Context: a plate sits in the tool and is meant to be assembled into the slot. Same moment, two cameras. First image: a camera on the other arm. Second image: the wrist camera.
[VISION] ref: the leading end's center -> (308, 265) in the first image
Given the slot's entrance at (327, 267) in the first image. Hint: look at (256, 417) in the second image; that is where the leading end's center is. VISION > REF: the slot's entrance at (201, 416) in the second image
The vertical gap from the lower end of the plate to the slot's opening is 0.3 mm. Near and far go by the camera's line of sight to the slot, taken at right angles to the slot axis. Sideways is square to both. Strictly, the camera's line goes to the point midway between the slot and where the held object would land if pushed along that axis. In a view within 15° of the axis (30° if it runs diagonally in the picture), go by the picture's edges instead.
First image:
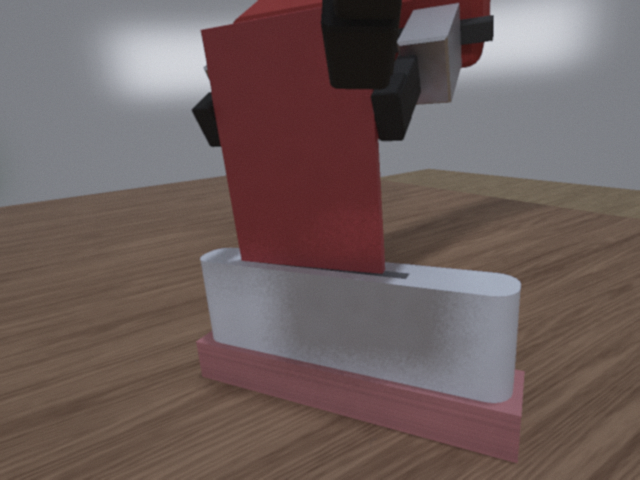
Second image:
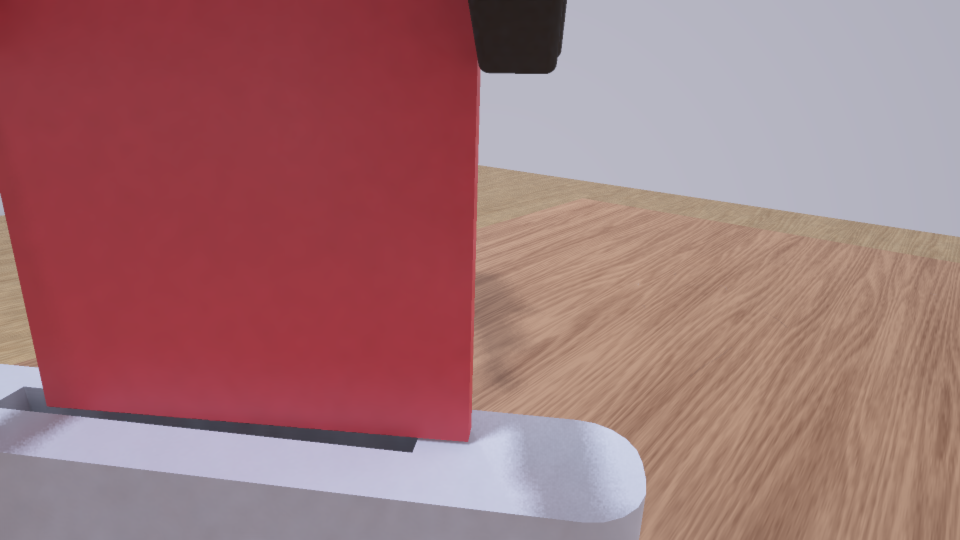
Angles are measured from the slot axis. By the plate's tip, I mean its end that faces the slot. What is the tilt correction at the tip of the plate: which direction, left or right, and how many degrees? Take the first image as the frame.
Left, 2°
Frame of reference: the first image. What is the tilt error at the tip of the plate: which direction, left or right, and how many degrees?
Right, 2°
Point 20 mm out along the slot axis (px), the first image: (324, 221)
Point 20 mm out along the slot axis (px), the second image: (180, 298)
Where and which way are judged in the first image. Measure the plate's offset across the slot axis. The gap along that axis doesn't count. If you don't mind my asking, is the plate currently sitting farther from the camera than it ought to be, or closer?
farther
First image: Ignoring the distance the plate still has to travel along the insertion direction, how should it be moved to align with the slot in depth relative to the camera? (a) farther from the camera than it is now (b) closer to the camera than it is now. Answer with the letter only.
b
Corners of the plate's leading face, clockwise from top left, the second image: (47, 407), (67, 395), (471, 428), (468, 442)
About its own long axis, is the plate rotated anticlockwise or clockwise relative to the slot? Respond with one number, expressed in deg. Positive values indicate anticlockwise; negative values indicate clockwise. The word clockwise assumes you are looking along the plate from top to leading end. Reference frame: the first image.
2
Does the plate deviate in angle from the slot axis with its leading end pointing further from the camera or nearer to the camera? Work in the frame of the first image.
Further
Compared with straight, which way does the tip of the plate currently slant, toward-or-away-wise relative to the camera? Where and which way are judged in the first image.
Away from the camera
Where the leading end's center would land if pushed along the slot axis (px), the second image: (256, 419)
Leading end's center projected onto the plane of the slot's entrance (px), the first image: (308, 266)
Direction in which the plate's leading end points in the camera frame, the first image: [0.09, 0.94, 0.34]
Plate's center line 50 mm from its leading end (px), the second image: (222, 75)
